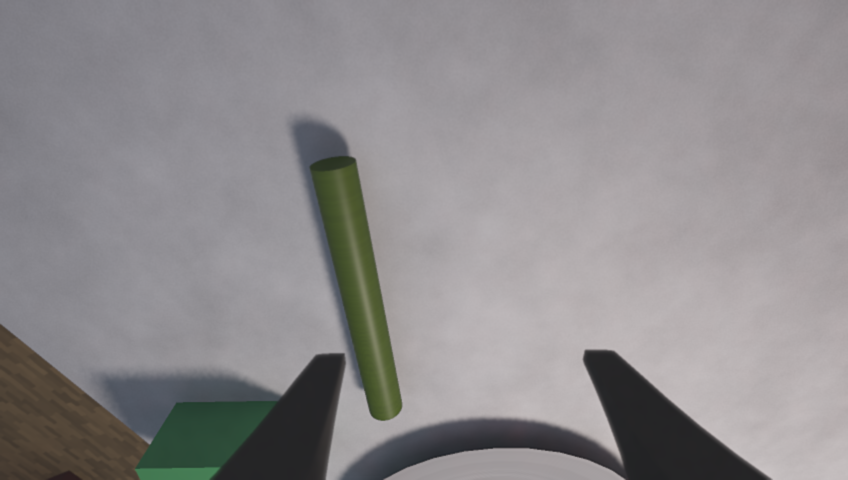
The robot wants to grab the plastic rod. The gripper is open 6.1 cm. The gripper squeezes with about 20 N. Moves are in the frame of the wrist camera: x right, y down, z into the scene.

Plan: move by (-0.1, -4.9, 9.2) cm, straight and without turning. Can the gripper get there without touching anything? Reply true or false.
true

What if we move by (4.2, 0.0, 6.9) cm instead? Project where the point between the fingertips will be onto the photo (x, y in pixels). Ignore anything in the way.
(549, 311)

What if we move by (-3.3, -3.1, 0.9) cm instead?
(343, 236)
